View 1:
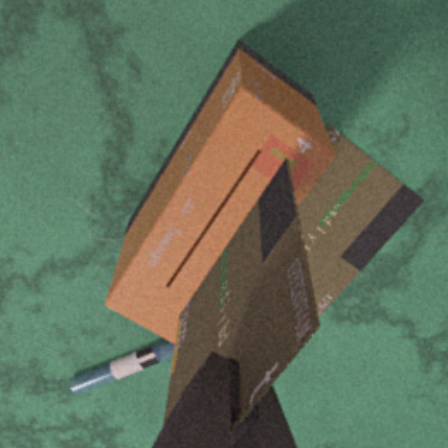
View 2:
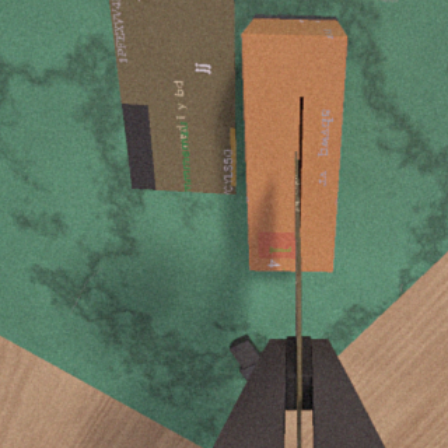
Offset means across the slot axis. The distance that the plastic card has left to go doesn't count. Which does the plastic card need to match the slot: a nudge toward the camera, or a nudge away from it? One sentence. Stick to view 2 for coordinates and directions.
It needs a nudge toward the camera.
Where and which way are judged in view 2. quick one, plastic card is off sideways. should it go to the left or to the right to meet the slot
to the right
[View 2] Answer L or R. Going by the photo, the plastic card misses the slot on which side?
L
